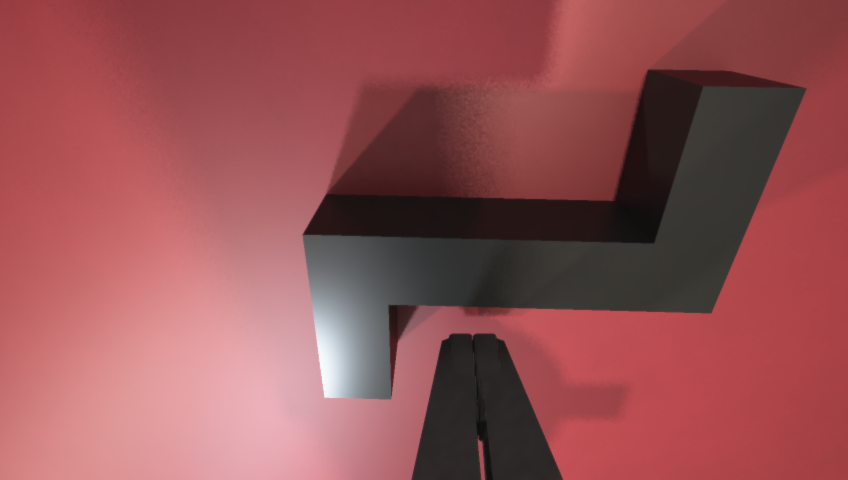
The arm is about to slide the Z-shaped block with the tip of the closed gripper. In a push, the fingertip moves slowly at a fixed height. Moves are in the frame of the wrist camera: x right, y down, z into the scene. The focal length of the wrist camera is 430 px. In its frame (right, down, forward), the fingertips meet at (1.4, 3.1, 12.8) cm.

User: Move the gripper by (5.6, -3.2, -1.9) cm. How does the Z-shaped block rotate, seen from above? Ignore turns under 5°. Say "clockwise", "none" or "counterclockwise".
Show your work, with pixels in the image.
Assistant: The push goes from (471, 344) to (701, 236).
In the image, it goes mostly right.
The center of mass is at (507, 250). Projected to the push's height, it's at (505, 244).
The push's line passes below the center of mass.
Pushing right, below the center of mass, turns it counterclockwise.
Answer: counterclockwise

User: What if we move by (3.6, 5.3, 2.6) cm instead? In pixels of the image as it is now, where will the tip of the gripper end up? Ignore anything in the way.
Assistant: (565, 474)

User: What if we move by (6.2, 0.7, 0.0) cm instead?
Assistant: (679, 367)

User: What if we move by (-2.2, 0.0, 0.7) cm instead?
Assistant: (399, 338)
